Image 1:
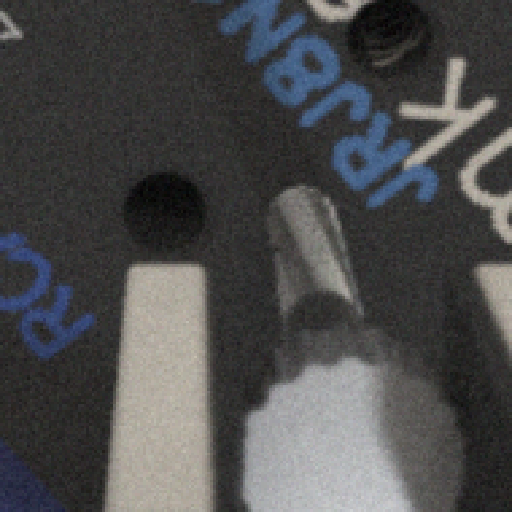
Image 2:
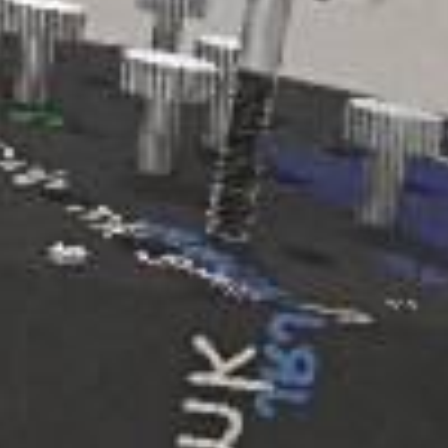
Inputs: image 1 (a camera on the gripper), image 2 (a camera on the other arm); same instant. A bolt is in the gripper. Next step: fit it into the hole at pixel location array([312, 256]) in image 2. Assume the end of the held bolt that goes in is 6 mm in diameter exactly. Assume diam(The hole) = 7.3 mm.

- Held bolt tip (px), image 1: (301, 218)
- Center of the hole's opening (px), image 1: (164, 216)
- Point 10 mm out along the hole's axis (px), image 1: (162, 258)
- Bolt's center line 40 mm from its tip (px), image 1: (347, 442)
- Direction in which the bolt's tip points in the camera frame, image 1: [-0.01, -0.21, 0.98]
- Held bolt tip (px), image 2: (226, 236)
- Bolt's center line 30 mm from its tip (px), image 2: (267, 12)
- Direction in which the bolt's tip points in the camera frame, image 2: [-0.16, 0.95, 0.28]
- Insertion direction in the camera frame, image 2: [-0.17, 0.94, 0.29]
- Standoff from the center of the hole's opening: 0.2 mm
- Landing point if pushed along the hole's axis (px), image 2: (226, 237)
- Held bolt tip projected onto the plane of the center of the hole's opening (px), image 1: (301, 217)

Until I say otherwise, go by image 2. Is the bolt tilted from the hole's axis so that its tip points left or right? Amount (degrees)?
0°

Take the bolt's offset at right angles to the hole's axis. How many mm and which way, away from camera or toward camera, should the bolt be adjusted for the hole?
1.8 mm toward the camera.

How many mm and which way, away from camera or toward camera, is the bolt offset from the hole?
1.8 mm away from the camera.

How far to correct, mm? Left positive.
-11.7 mm

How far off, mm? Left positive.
11.7 mm

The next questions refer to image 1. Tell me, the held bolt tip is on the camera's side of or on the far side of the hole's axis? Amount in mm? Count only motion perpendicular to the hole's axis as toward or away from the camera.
Far side, 1.0 mm
